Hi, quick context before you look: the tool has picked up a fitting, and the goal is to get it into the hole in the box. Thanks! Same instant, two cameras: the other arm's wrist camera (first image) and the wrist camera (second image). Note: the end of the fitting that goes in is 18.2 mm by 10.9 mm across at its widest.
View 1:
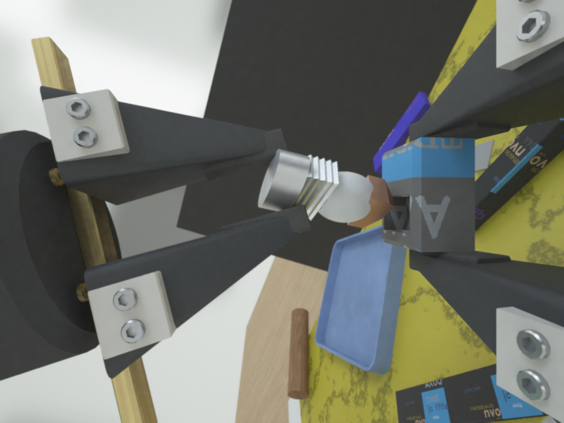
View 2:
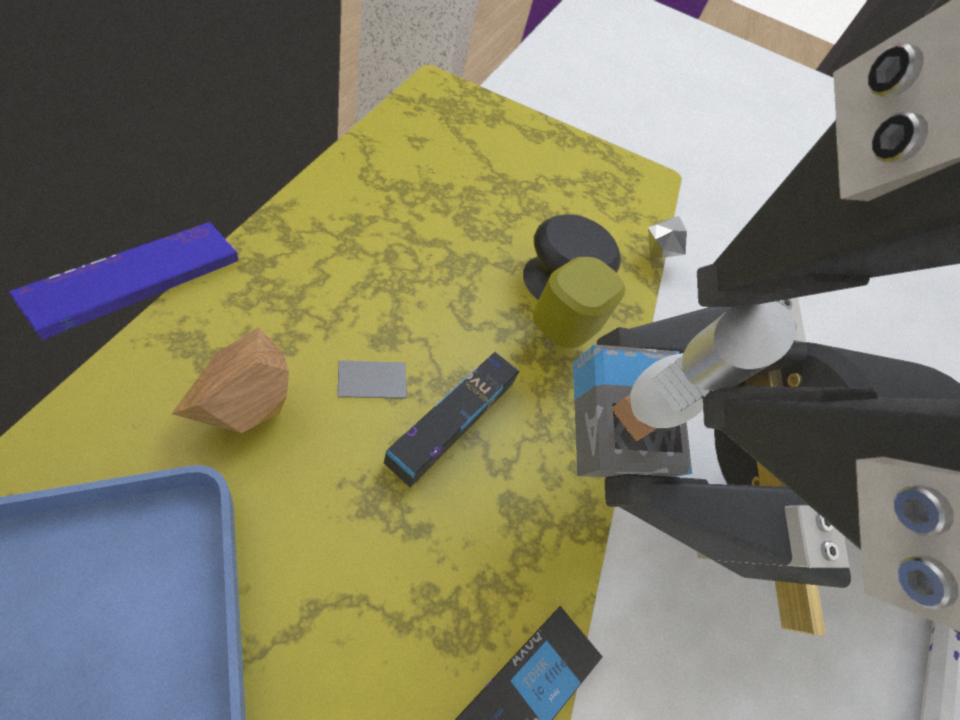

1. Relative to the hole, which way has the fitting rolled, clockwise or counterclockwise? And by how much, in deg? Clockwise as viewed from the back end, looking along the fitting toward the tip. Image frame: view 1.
counterclockwise, 33.7°
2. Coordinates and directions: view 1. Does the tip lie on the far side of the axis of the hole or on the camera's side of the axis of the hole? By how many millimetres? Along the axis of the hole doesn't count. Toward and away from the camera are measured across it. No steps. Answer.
far side, 5 mm
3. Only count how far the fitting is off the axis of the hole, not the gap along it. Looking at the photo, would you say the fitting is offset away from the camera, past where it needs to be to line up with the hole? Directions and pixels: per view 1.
Yes
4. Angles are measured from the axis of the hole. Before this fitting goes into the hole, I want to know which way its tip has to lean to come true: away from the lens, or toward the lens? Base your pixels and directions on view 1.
Toward the lens
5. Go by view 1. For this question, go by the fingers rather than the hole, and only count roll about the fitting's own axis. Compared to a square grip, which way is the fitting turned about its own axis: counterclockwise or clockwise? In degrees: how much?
counterclockwise, 23.9°
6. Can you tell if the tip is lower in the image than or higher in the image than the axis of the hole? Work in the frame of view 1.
higher
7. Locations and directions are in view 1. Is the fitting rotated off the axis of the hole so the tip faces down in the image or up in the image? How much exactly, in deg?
down, 11.6°
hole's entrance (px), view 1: (395, 213)
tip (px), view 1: (386, 207)
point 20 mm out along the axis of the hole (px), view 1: (343, 213)
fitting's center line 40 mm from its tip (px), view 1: (288, 184)
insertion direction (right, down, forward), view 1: [1.00, 0.00, 0.09]
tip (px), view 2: (633, 418)
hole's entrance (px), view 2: (647, 427)
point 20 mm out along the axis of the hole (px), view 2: (684, 413)
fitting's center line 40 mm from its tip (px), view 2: (731, 349)
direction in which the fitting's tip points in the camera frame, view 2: [-0.31, 0.48, 0.82]
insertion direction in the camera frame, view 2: [-0.17, 0.31, 0.93]
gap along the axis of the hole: 1 mm
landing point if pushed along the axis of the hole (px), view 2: (631, 419)
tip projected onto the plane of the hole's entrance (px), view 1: (389, 207)
